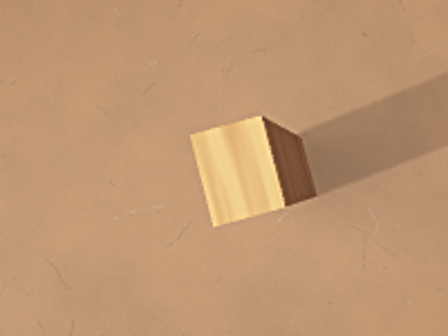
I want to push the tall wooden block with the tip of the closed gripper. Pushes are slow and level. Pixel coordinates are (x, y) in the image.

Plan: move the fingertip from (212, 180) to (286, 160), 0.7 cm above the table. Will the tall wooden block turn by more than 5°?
Yes.
